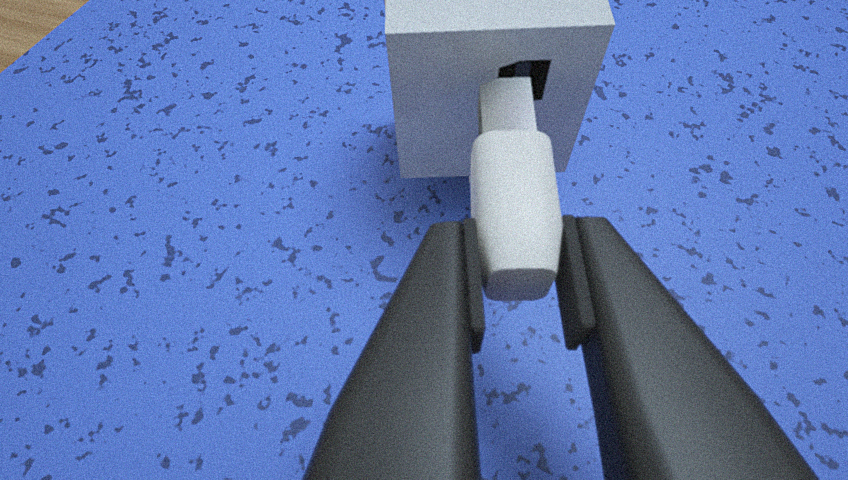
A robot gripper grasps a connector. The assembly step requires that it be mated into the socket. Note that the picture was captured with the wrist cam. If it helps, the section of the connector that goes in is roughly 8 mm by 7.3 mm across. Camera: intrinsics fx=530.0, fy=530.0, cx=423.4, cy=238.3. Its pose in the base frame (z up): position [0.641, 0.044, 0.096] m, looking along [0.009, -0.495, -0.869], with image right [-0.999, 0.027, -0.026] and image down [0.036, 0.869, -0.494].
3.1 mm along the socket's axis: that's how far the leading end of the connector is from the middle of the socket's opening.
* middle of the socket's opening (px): (521, 81)
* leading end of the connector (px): (502, 96)
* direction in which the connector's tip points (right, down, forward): [0.00, -0.88, 0.48]
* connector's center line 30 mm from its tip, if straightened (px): (526, 271)
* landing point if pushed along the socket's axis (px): (500, 81)

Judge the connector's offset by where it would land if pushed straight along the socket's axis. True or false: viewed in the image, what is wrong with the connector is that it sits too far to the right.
False

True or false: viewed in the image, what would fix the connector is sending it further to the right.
True

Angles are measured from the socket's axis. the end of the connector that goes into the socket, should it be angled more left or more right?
left

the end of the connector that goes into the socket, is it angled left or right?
right

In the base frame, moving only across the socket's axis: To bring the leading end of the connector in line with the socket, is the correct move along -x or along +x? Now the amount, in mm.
-x, 3 mm

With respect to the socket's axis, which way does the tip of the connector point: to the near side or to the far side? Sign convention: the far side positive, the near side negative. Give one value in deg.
-1

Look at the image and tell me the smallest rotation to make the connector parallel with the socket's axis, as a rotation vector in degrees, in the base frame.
[1, 0, 2]

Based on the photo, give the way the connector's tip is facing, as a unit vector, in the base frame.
[-0.03, -1.00, 0.02]

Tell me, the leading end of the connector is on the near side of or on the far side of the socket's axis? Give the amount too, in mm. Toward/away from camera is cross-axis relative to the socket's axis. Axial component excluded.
near side, 1 mm
